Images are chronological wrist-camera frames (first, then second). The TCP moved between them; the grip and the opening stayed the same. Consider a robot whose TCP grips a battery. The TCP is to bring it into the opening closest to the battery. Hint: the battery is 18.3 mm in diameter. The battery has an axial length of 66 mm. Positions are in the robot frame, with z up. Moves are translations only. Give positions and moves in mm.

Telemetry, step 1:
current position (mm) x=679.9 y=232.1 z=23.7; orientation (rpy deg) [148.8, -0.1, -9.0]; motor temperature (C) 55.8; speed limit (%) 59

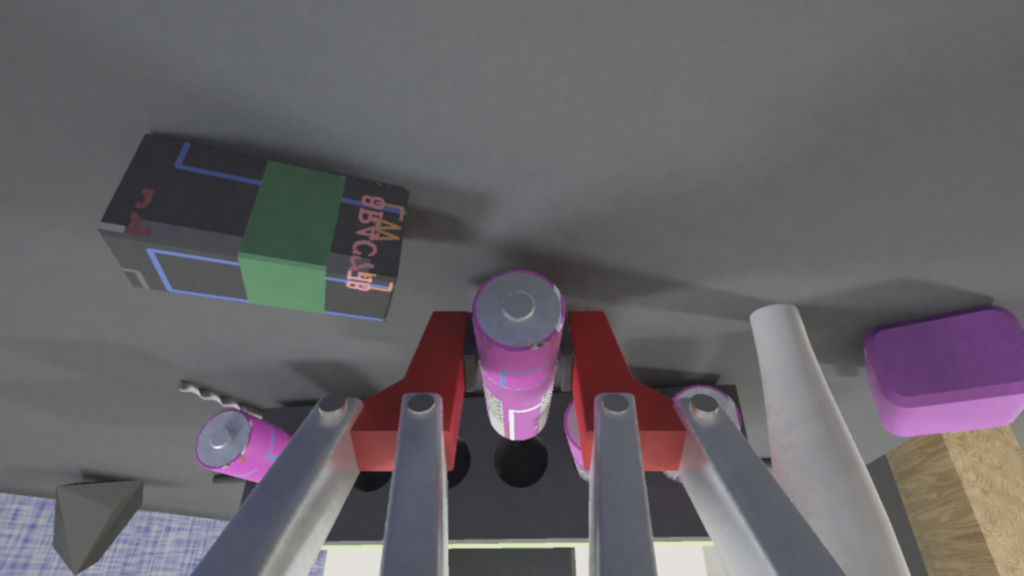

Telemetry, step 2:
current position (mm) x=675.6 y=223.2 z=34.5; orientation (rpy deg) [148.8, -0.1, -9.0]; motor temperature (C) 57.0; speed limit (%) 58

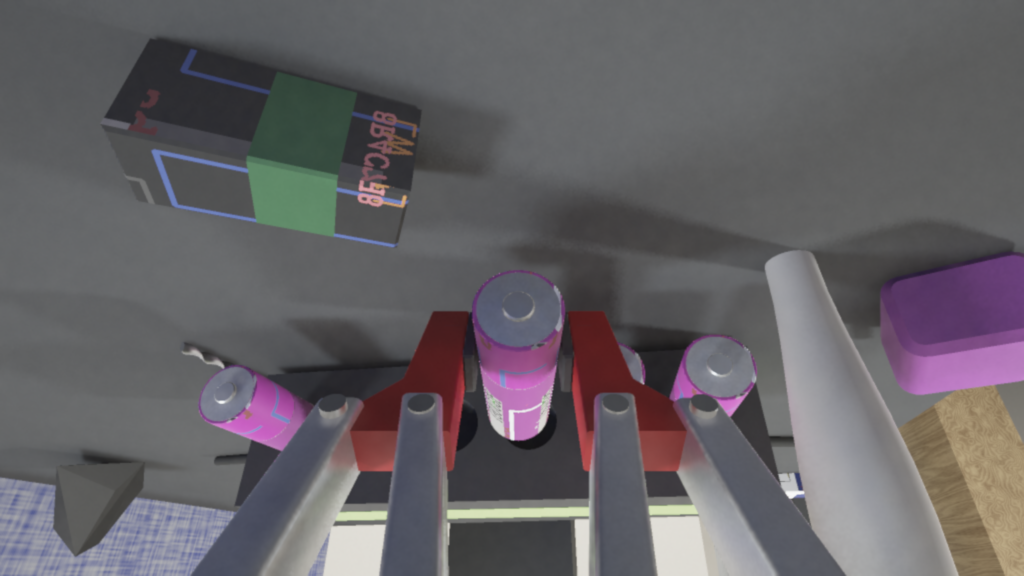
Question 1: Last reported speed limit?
58%
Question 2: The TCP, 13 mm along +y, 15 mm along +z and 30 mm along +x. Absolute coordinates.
x=705.6 y=236.2 z=49.5
